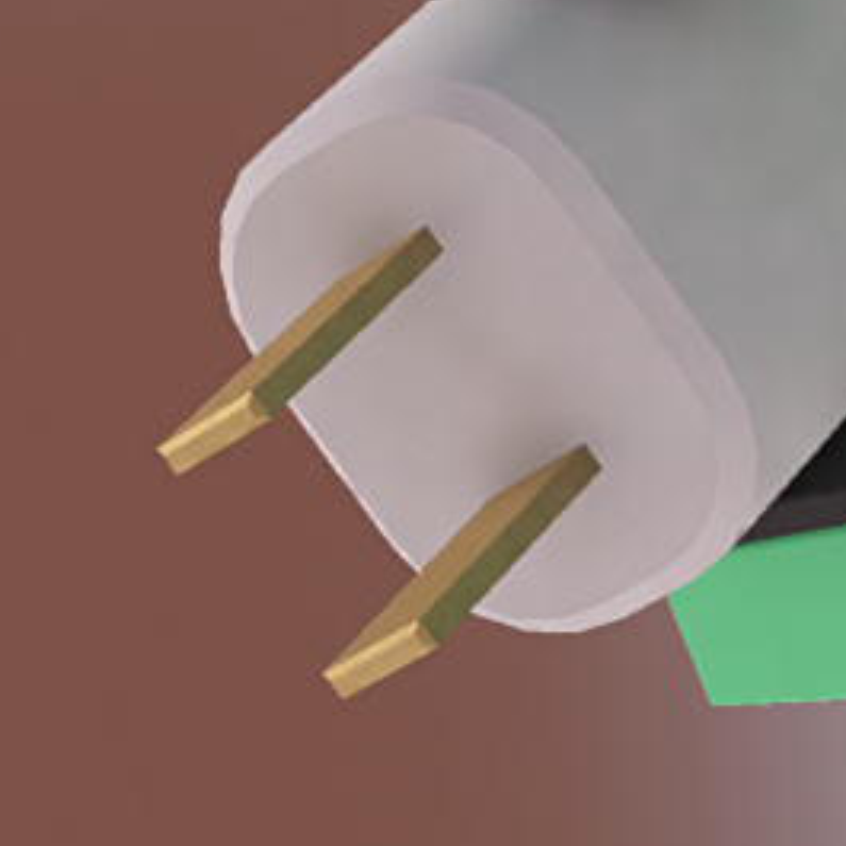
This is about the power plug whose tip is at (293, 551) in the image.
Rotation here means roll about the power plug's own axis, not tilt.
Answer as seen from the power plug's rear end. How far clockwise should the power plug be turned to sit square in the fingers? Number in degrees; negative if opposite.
-16
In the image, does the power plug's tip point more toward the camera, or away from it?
Toward
